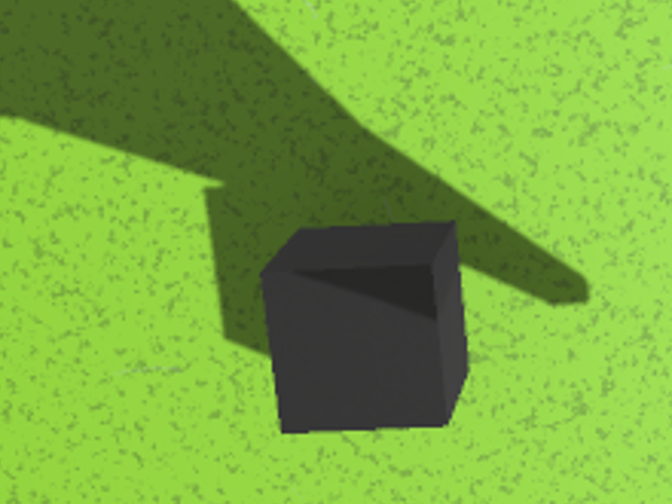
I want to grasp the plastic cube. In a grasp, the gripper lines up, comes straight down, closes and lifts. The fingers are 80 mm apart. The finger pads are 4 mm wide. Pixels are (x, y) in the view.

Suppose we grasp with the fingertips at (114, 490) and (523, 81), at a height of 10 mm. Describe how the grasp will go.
It slips out as the fingers close.
